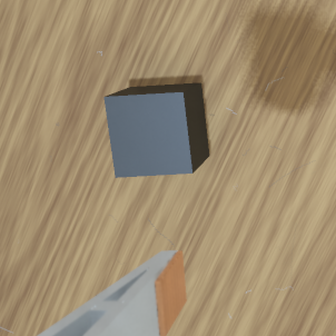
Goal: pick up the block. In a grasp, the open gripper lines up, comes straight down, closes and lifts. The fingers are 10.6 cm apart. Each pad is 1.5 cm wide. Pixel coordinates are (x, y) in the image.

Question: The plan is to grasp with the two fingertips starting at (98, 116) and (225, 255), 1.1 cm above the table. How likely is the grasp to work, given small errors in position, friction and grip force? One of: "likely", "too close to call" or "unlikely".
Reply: unlikely
